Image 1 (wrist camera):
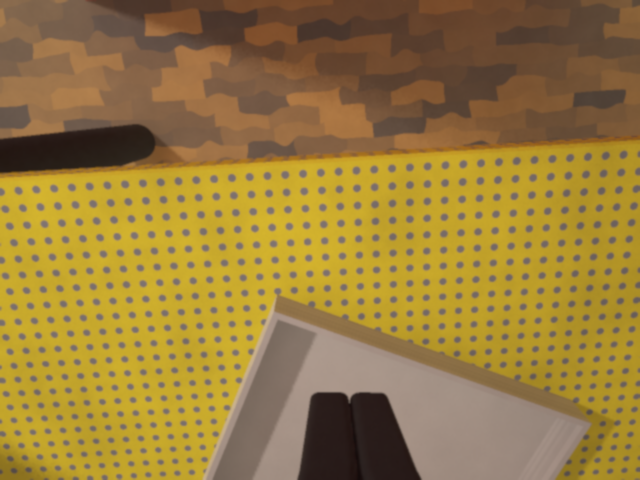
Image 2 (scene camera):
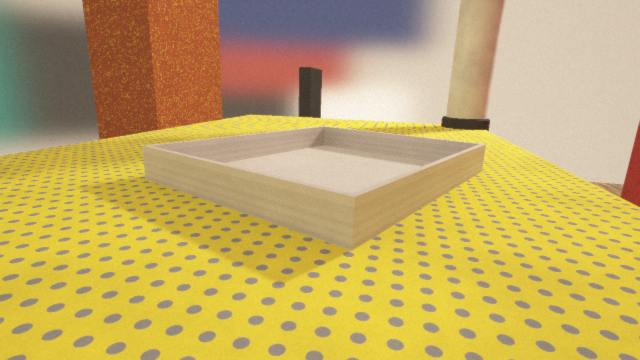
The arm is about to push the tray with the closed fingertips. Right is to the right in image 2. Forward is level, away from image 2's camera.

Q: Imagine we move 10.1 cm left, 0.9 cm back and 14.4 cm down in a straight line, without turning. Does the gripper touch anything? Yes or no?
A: No
